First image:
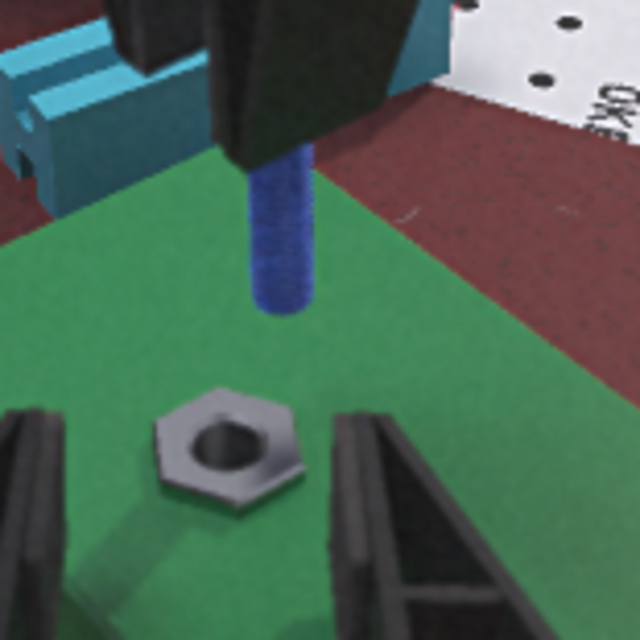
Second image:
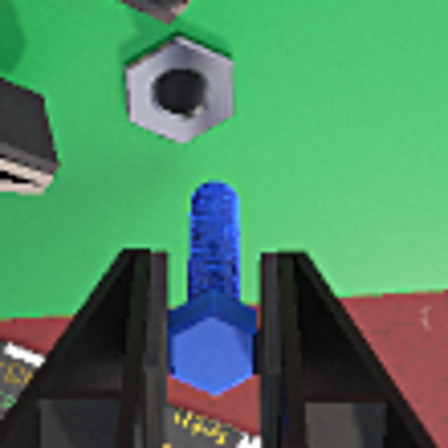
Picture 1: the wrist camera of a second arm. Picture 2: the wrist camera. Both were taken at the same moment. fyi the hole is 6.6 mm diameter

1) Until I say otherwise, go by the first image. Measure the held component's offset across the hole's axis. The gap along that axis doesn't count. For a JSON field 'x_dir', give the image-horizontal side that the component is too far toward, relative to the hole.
right
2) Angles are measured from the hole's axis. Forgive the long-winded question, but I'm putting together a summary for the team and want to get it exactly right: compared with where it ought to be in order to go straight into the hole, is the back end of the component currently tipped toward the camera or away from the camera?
Toward
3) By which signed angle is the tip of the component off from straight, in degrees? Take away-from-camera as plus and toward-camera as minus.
+6°
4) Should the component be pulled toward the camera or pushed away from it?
pulled
